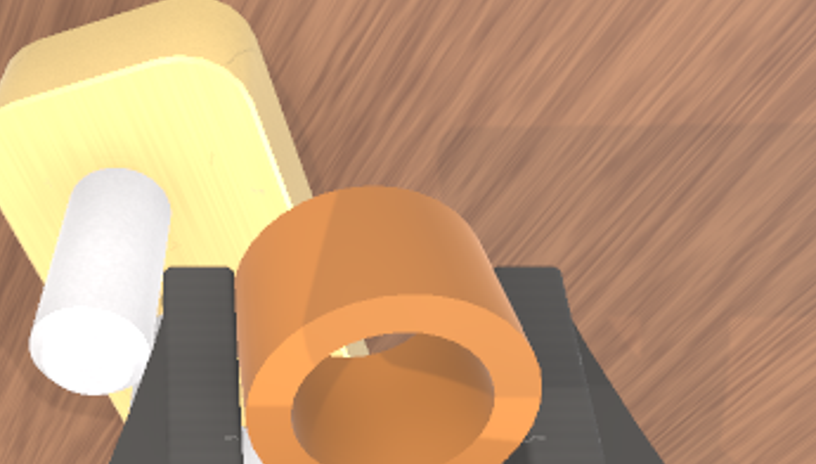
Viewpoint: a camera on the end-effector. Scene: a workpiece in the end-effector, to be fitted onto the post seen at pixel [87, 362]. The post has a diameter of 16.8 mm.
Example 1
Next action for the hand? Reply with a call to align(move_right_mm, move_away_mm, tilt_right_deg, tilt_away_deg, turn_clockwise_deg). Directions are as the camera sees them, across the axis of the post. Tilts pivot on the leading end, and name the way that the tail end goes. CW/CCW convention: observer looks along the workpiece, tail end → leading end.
align(-32.7, 21.9, -6, 4, 0)
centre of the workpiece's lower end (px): (357, 291)
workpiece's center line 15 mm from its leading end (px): (384, 382)
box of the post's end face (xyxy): [40, 328, 133, 394]
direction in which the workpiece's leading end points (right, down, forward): [0.00, -0.55, 0.84]
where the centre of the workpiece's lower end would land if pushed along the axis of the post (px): (354, 259)
